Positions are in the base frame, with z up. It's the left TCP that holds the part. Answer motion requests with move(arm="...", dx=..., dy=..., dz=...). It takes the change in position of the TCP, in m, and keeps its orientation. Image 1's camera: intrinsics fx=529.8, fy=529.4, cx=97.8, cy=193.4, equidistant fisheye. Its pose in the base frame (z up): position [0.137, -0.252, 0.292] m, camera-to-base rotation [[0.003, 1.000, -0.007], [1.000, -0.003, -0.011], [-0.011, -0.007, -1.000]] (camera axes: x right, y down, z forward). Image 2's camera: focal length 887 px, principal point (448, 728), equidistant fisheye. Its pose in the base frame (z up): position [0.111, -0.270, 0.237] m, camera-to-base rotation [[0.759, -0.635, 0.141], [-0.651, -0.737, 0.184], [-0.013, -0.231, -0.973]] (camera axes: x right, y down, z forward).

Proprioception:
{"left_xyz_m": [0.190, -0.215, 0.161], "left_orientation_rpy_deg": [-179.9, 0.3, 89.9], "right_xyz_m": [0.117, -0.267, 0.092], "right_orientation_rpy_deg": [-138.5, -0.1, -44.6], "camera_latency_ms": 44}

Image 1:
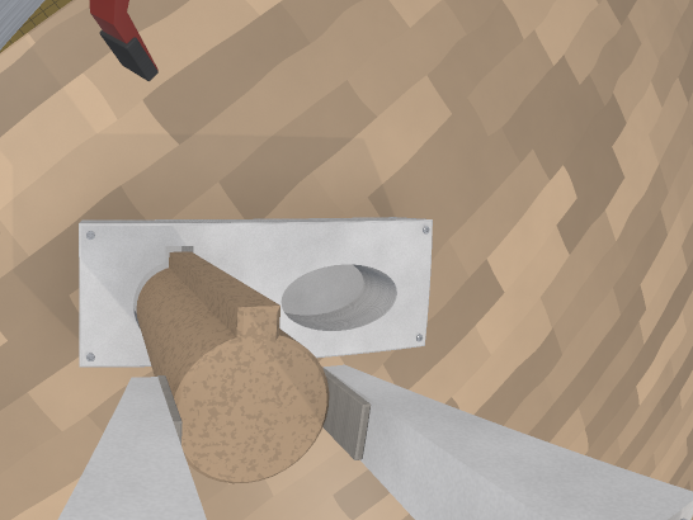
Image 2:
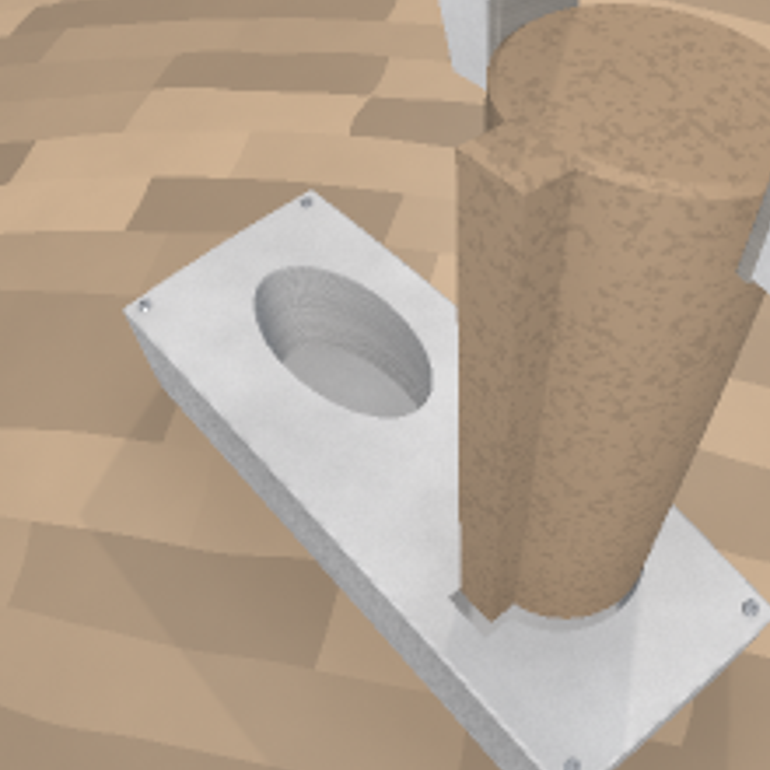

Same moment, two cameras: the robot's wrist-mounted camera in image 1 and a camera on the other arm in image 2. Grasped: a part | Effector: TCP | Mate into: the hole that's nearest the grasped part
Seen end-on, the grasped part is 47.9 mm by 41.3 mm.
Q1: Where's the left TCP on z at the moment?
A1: 0.161
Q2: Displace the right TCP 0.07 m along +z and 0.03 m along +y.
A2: move(arm="right", dx=0.000, dy=0.030, dz=0.070)
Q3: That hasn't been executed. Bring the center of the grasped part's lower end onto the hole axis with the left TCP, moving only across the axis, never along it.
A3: move(arm="left", dx=-0.001, dy=0.000, dz=0.000)
